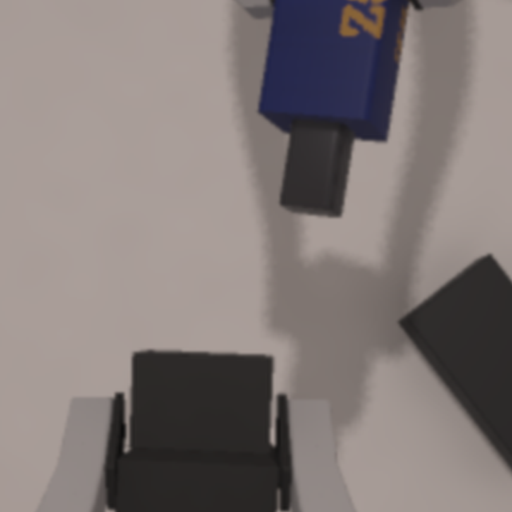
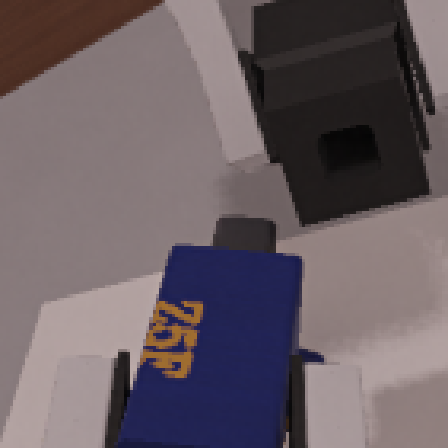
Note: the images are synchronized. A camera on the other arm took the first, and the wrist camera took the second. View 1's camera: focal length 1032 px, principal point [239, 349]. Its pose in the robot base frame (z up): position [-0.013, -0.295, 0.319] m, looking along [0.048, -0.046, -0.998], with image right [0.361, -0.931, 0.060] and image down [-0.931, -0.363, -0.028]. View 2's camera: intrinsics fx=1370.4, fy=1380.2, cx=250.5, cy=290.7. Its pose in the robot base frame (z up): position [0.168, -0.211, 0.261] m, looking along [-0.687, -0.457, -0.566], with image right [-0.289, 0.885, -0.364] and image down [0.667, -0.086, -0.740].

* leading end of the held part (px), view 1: [310, 211]
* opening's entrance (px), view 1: [207, 353]
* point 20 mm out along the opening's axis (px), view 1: [211, 236]
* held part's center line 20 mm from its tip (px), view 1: [329, 92]
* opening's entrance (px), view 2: [349, 154]
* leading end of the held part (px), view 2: [246, 241]
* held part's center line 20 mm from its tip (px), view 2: [230, 322]
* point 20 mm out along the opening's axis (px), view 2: [356, 217]
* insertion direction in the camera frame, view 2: [0.00, -0.57, 0.82]
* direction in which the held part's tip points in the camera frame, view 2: [0.11, -0.59, 0.80]
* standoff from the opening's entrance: 24.5 mm
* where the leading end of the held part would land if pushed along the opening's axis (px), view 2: [247, 161]
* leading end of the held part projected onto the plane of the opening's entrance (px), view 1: [304, 358]

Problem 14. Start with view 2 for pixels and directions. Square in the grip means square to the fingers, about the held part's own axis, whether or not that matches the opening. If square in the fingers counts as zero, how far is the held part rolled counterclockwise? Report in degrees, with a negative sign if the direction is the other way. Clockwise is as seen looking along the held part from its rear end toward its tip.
0

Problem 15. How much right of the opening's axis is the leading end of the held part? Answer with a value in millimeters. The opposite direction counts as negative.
-16.8

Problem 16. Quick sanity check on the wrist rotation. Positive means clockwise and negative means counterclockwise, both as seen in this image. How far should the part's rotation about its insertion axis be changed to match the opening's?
-18°

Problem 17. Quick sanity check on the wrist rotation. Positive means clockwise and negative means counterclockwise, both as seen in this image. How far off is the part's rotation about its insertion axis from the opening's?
18°

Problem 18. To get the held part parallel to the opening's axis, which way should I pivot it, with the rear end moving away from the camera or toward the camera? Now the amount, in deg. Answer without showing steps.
toward, 2°

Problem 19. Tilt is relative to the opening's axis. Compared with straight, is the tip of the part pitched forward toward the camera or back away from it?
The tip is pitched forward toward the camera.
